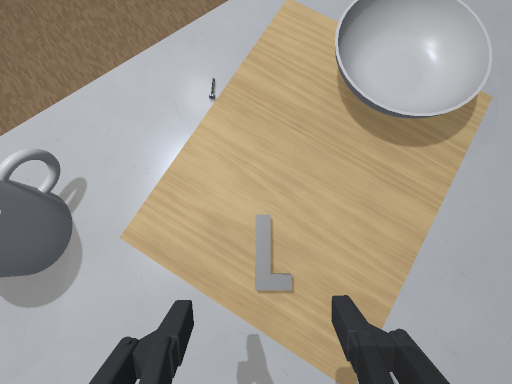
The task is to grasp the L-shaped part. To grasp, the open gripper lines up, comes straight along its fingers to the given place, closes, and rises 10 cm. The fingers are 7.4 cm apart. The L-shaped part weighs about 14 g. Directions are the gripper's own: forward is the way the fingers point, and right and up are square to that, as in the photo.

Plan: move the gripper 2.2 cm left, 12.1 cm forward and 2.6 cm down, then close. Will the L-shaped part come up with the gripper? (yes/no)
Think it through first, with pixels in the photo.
Open fingertips: (200, 259) and (276, 257)
Their height above the table: 0.8 cm
Way in: clear.
The fingers overlap it by 0.7 cm from their tips.
Width at the pads: 1.4 cm
Once gripped, the pads press on it head-on.
Weight: about 14 g
Center of mass: (266, 257)
The pads can hold that.
Answer: yes

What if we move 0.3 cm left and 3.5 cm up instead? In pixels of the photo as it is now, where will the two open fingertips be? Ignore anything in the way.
(180, 251) and (326, 246)

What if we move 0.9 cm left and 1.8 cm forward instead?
(184, 294) and (307, 290)

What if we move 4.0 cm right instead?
(268, 310) and (406, 306)

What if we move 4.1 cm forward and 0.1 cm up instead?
(206, 272) and (315, 269)

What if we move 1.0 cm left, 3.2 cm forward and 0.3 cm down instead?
(188, 286) and (302, 282)

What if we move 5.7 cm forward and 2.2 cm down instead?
(212, 291) and (311, 288)

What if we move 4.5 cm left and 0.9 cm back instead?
(101, 326) and (247, 322)
